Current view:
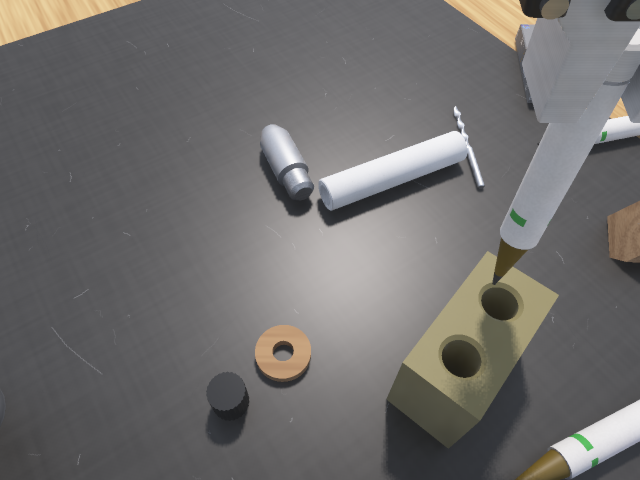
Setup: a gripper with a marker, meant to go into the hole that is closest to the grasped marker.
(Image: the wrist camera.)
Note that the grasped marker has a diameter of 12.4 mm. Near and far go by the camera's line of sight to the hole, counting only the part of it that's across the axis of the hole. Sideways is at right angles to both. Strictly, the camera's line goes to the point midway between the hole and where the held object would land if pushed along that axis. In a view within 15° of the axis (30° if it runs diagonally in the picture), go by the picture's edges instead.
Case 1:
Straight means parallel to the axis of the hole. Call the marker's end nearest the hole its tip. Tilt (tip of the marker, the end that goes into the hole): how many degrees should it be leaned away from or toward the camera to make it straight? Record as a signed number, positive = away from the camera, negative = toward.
7°

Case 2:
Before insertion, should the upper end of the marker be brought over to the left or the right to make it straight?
right

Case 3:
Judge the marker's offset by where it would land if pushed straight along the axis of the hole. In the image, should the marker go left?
No

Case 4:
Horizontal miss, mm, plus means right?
-5.5 mm

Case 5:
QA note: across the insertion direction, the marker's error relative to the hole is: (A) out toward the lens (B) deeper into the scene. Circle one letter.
B
